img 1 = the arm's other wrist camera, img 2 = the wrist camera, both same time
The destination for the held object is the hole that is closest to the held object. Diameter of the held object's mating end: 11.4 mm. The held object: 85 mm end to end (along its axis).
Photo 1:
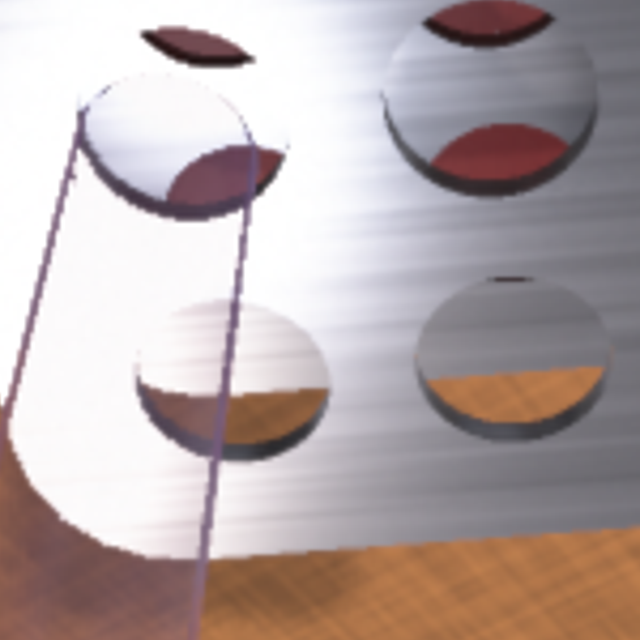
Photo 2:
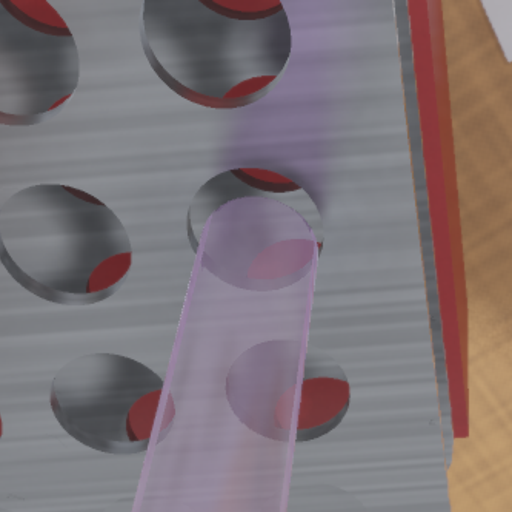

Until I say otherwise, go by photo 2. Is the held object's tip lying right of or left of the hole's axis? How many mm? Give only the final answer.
right, 0.7 mm

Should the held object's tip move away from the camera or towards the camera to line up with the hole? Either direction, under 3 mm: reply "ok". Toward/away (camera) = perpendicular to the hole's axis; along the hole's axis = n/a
ok

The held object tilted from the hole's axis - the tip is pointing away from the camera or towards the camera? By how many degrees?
away, 0.4°
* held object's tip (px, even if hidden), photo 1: [166, 150]
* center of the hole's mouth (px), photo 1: [183, 127]
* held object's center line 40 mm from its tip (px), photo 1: [87, 566]
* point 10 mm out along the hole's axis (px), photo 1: [168, 209]
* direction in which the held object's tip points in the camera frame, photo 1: [-0.01, -0.69, 0.73]
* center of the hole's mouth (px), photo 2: [255, 231]
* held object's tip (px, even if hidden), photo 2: [260, 245]
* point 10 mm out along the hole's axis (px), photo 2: [244, 285]
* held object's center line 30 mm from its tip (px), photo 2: [225, 431]
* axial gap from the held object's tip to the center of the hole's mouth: 2.8 mm
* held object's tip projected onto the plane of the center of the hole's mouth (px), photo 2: [263, 231]
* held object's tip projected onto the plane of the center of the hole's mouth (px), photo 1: [170, 127]

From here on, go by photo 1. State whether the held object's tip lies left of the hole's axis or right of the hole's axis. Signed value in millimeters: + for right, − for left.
-0.7
